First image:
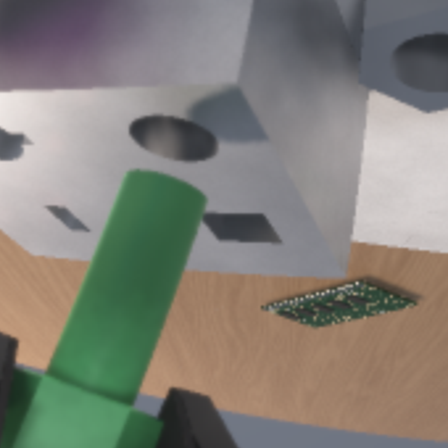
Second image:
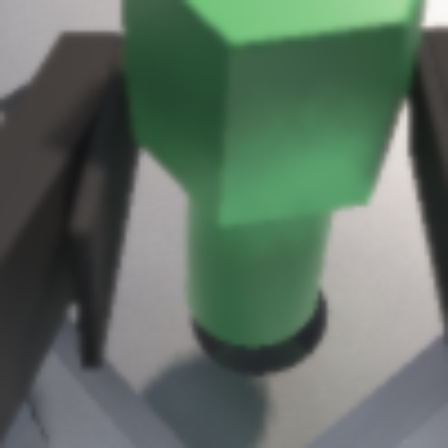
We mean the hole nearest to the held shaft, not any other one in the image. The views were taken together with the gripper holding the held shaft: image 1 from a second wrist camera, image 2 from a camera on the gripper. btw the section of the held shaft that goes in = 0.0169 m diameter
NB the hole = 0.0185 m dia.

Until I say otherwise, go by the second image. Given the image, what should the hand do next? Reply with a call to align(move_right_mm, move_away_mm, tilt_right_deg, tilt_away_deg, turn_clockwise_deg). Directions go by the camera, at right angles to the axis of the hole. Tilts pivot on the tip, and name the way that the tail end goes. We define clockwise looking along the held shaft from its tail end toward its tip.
align(0.9, 0.4, -4, -6, 0)
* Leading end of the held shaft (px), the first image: [165, 189]
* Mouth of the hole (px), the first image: [173, 139]
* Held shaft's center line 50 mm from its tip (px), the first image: [69, 436]
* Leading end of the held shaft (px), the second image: [251, 290]
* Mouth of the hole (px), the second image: [259, 314]
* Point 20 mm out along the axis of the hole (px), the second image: [256, 262]
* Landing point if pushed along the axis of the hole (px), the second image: [252, 317]
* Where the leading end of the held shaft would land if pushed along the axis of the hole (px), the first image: [178, 139]

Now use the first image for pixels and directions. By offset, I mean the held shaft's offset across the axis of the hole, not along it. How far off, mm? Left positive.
-1 mm
